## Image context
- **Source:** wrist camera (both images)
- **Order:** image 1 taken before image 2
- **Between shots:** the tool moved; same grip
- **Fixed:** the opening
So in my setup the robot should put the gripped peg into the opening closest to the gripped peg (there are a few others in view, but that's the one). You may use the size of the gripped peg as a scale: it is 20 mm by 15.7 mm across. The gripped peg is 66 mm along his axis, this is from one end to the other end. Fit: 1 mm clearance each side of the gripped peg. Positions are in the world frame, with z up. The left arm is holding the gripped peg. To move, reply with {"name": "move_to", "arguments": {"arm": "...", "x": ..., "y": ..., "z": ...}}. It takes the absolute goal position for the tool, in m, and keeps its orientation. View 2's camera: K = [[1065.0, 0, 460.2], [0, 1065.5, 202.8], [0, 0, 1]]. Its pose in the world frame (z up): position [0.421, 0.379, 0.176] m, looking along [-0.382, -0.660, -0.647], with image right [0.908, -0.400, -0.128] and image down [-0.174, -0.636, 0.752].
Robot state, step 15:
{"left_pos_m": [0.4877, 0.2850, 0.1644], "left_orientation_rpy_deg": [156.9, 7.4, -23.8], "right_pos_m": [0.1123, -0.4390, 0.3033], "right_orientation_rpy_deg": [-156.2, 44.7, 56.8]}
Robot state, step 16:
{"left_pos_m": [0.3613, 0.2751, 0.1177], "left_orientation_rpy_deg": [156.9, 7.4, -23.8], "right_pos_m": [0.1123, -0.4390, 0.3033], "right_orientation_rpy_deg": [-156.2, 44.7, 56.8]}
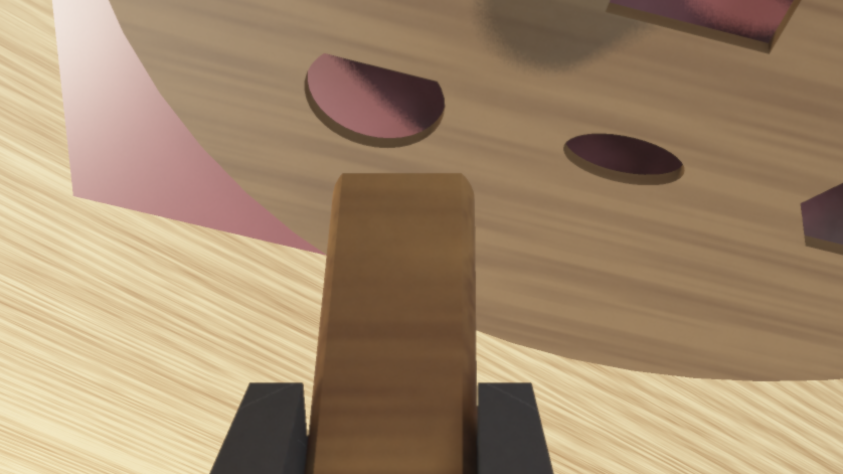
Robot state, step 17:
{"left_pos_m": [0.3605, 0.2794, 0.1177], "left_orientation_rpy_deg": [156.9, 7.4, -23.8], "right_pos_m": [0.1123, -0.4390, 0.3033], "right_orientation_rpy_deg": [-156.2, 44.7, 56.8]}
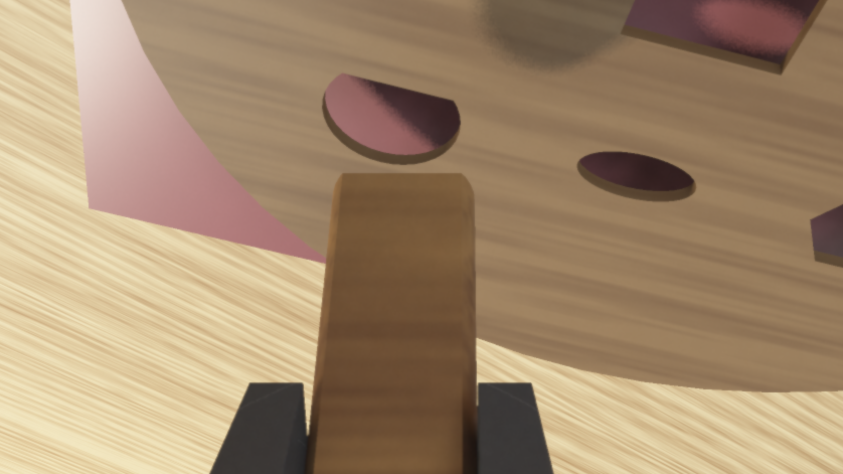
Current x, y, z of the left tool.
[0.3605, 0.2794, 0.1177]

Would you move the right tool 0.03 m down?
{"name": "move_to", "arguments": {"arm": "right", "x": 0.1123, "y": -0.4390, "z": 0.2733}}

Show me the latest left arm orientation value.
[156.9, 7.4, -23.8]
